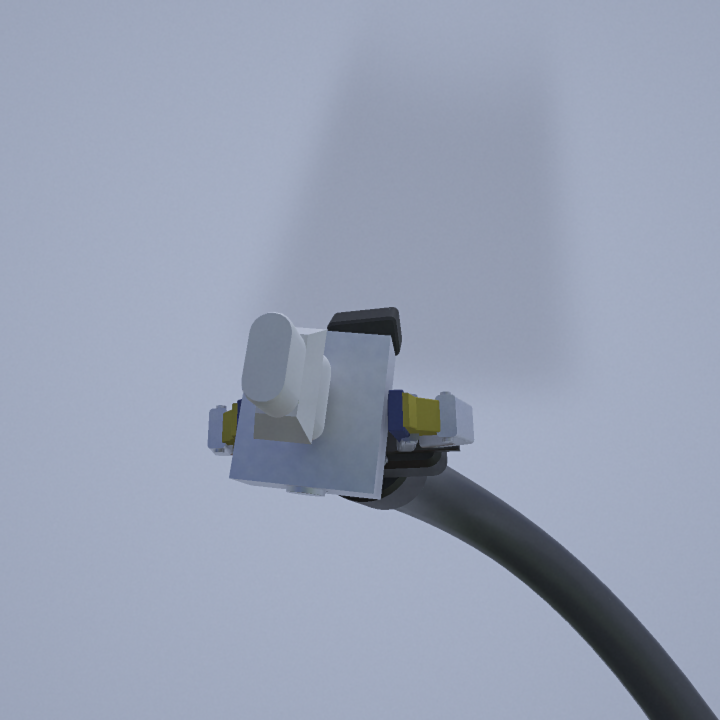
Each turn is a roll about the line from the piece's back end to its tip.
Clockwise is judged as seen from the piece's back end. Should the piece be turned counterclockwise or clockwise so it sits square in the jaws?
Clockwise

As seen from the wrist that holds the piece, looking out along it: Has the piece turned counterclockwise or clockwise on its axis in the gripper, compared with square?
Counterclockwise

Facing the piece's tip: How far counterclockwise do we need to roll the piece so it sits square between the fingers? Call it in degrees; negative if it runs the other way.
8

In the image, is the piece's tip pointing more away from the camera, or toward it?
Toward
